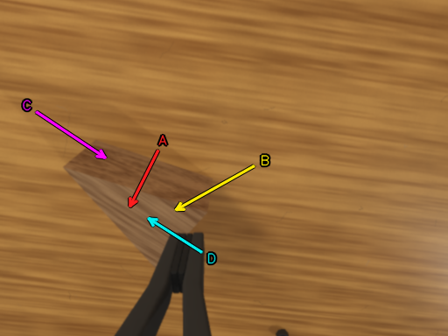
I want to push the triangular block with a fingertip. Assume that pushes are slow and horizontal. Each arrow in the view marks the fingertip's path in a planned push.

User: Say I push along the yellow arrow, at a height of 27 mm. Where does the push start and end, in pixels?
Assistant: From (253, 166) to (176, 209)

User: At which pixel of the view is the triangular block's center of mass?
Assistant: (153, 199)

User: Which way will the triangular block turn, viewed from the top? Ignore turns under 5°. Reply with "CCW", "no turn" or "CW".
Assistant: CW
